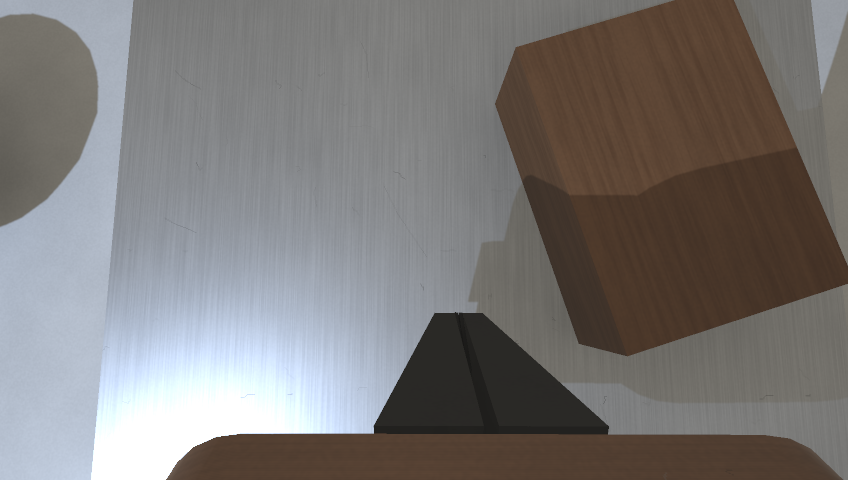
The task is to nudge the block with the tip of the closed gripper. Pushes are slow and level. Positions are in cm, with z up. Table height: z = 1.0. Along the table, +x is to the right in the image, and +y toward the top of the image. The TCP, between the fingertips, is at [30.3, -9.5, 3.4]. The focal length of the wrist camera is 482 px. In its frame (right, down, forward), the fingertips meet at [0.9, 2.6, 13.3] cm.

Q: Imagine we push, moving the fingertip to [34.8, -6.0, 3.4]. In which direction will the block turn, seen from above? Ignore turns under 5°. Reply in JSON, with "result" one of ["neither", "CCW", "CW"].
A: {"result": "neither"}

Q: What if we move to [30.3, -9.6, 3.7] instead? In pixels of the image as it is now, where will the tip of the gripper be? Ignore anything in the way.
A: [458, 340]

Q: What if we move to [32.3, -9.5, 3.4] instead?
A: [530, 335]

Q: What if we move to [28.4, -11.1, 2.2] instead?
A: [391, 386]

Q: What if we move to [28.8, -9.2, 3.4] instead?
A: [402, 325]
